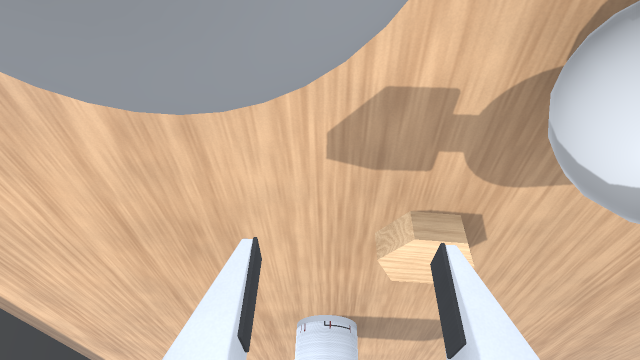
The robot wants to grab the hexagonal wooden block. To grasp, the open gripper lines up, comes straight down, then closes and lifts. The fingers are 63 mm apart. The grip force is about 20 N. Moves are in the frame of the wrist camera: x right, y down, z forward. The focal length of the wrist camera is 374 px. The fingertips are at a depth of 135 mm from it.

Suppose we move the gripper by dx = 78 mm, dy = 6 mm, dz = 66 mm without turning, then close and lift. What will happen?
A finger hits the hexagonal wooden block on the way in.

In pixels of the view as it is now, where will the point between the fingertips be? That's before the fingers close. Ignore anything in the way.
(484, 238)

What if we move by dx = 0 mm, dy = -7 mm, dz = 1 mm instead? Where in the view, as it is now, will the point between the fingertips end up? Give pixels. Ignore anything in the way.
(347, 230)

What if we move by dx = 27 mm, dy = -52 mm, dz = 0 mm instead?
(422, 106)

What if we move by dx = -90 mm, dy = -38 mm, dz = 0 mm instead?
(96, 144)

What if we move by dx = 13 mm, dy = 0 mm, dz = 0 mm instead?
(383, 250)

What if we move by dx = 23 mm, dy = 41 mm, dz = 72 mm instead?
(379, 299)

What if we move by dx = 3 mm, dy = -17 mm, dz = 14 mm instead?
(352, 201)

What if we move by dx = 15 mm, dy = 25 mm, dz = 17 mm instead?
(382, 305)
